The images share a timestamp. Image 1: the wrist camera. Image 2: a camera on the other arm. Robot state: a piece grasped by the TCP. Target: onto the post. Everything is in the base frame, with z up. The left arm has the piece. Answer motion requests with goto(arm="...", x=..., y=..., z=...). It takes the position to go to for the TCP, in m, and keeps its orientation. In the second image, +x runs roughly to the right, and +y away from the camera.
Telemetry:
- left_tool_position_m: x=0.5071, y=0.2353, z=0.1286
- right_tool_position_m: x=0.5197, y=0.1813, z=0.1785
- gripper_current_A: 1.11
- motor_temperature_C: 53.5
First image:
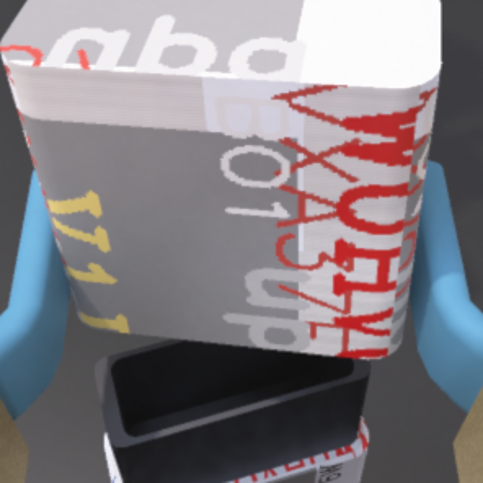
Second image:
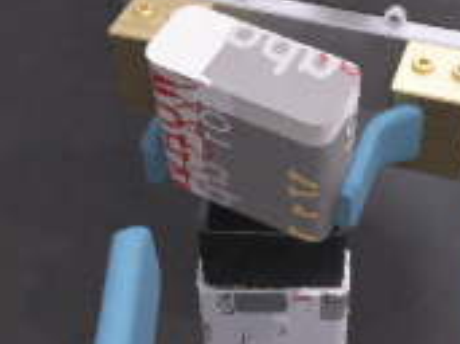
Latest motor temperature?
53.5 C

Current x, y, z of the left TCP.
x=0.5071, y=0.2353, z=0.1286

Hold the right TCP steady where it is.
goto(arm="right", x=0.5197, y=0.1813, z=0.1785)

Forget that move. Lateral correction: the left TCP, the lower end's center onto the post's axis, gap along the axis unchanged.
goto(arm="left", x=0.5094, y=0.2381, z=0.1286)
